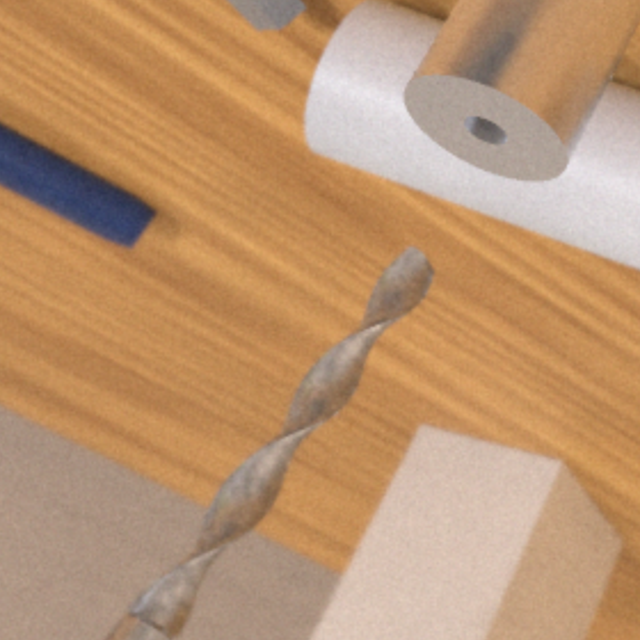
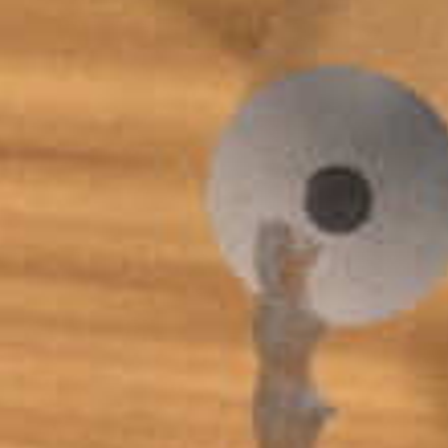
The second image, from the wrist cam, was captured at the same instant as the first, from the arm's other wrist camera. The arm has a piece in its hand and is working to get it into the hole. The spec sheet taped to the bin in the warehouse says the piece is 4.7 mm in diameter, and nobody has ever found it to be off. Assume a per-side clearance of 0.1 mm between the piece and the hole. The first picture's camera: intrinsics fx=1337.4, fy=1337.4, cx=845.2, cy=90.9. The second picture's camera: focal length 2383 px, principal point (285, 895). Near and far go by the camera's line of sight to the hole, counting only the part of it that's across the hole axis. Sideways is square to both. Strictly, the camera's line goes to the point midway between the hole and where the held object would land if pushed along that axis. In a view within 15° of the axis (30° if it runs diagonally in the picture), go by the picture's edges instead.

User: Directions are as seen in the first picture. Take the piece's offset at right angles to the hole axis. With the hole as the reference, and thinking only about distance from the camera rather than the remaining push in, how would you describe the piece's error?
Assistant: Further from the camera than the target

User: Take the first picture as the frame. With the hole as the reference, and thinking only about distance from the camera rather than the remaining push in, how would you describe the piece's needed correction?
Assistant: Closer to the camera

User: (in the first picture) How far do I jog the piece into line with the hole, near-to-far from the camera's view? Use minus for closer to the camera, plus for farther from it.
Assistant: -2.6 mm

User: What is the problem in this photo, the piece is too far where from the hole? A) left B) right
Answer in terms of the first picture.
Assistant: B

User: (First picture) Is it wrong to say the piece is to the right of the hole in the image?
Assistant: No

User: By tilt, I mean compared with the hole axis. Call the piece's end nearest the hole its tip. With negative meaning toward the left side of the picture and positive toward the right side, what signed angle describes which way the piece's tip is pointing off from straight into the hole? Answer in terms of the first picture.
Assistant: +7°

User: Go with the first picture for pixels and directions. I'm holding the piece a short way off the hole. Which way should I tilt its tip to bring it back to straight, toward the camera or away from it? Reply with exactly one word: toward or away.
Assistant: toward

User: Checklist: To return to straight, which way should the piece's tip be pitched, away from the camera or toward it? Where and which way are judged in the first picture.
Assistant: The tip should be pitched 2° toward the camera.
